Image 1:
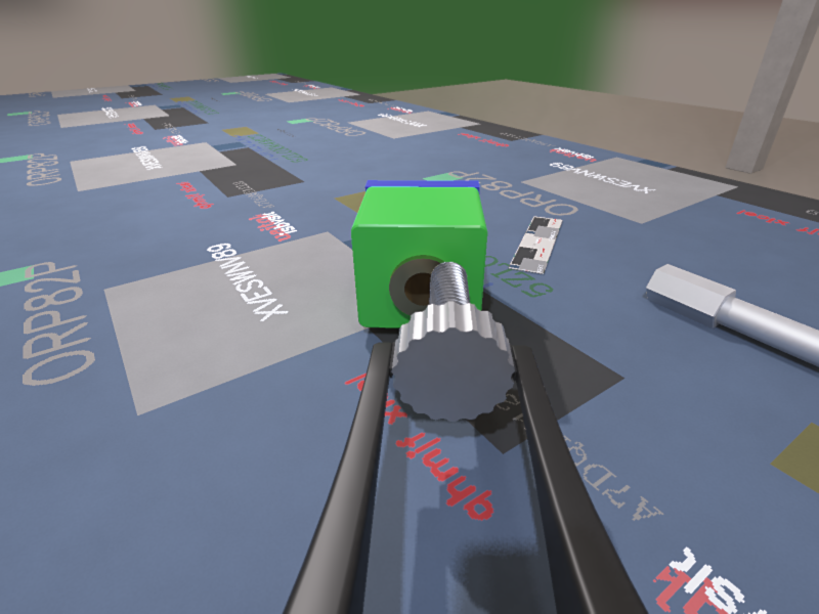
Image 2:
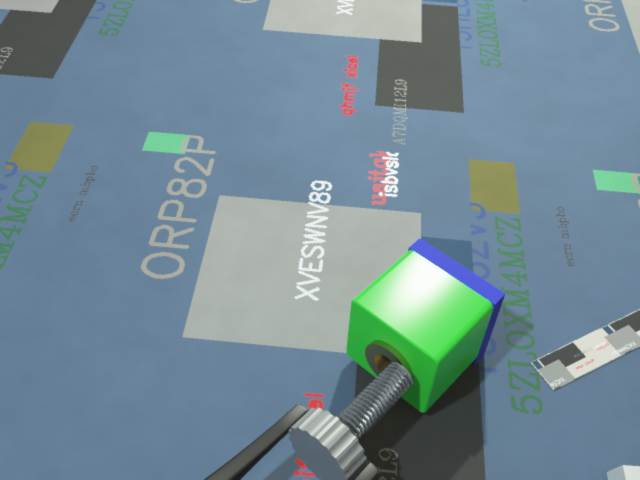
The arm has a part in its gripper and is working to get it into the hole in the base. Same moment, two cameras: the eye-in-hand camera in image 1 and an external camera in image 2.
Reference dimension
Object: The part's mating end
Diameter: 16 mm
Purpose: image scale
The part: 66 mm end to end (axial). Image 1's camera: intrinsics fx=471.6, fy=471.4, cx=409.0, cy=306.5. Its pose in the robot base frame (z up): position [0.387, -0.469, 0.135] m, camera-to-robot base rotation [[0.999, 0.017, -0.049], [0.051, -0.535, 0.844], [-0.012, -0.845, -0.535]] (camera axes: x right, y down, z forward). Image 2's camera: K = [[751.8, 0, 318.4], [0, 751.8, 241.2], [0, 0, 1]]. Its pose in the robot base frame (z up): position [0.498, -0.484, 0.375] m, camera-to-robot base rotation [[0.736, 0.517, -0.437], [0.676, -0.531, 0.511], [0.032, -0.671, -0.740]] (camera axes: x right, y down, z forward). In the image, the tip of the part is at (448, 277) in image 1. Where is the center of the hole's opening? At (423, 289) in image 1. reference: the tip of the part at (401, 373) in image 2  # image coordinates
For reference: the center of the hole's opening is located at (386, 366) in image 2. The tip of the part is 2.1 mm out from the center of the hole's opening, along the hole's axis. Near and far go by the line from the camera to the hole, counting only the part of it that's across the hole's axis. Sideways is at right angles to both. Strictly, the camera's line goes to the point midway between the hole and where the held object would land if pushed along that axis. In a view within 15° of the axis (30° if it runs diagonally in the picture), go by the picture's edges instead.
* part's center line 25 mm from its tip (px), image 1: (449, 308)
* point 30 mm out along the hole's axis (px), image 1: (421, 328)
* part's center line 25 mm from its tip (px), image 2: (371, 404)
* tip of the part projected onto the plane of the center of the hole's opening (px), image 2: (404, 371)
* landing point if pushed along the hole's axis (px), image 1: (448, 274)
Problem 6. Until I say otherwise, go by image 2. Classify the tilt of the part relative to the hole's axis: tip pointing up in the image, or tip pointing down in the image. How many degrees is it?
0°
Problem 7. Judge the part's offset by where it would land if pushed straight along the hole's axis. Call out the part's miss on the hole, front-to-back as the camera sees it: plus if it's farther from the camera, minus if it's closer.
-10.5 mm
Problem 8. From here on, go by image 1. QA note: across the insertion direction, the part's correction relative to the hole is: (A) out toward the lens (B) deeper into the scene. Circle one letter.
B
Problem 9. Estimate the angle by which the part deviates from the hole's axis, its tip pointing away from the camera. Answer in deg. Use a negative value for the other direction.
0
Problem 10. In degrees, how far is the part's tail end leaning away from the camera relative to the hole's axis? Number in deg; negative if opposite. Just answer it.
0
